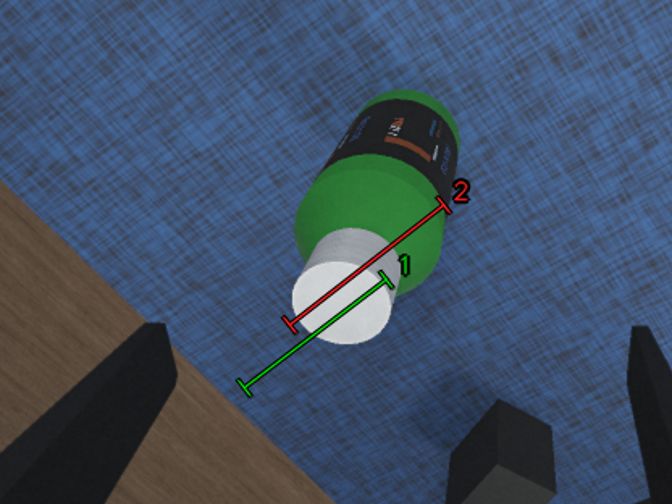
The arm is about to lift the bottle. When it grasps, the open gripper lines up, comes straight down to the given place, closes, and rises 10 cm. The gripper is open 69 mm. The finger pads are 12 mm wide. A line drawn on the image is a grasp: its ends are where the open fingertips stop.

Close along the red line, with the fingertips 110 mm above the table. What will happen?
It's held firmly, and lifts cleanly.
